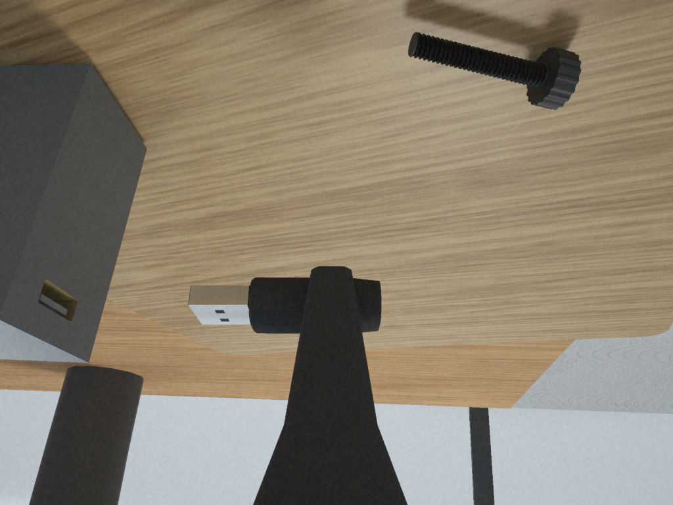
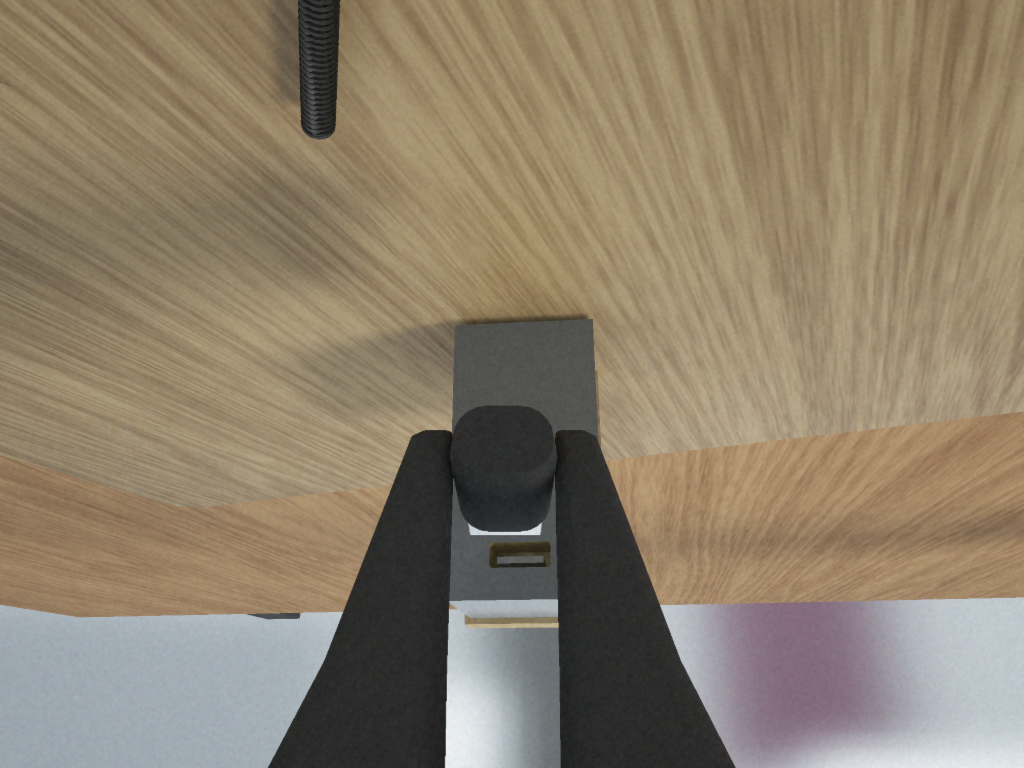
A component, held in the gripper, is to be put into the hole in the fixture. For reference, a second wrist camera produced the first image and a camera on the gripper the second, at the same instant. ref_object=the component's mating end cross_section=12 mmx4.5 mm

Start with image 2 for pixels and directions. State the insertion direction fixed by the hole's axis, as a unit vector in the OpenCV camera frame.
[0.09, 0.38, 0.92]
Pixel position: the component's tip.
(505, 522)
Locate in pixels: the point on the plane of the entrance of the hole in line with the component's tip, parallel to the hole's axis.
(520, 554)
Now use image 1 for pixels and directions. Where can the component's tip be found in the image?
(195, 305)
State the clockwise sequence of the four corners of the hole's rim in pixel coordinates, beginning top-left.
(45, 278), (78, 300), (71, 322), (37, 302)
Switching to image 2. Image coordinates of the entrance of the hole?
(519, 554)
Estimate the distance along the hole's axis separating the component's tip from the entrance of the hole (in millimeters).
30.2
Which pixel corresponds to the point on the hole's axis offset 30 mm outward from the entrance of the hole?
(505, 523)
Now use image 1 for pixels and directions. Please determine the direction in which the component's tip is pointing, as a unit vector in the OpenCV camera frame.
[-1.00, -0.01, -0.01]
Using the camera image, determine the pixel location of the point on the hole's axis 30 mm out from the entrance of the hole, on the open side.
(194, 305)
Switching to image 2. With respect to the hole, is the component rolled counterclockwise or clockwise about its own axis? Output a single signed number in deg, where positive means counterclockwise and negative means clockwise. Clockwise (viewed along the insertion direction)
0.0
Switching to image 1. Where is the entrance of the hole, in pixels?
(59, 301)
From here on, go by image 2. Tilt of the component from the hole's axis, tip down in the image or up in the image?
down
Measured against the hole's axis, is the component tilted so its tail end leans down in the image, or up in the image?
up
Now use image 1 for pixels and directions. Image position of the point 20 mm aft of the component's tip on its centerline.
(291, 305)
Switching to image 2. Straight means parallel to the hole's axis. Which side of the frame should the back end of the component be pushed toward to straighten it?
Left
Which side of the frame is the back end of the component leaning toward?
Right
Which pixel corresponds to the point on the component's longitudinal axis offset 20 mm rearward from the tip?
(504, 484)
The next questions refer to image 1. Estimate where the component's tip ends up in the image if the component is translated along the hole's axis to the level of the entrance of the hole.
(59, 301)
